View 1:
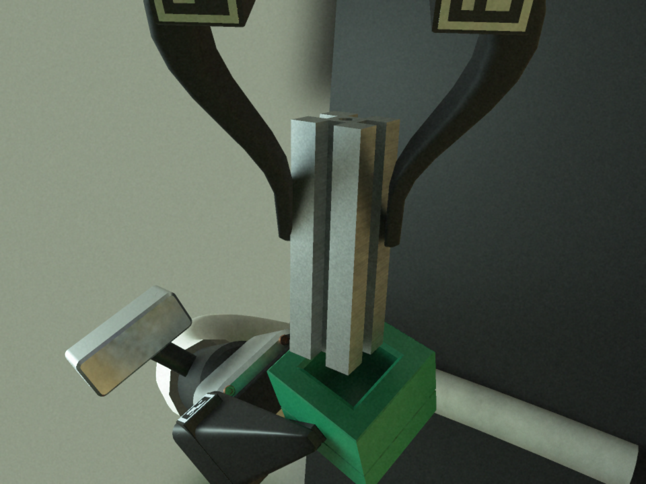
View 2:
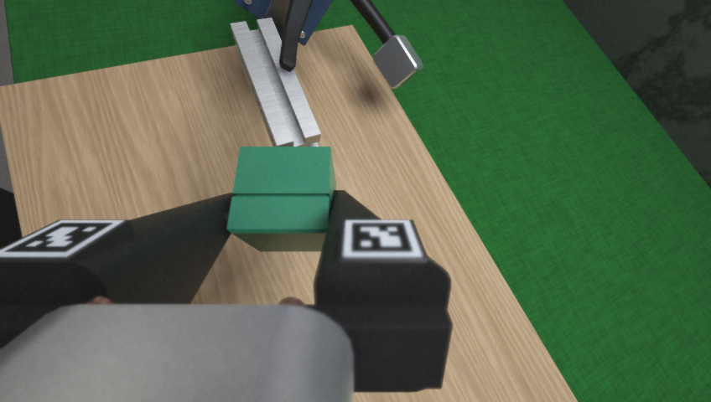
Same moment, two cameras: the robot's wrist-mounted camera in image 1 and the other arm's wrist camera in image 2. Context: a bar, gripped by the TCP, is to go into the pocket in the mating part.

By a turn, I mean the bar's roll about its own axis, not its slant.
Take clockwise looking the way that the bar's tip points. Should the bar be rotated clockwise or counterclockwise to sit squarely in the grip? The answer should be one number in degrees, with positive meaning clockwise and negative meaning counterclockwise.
-28
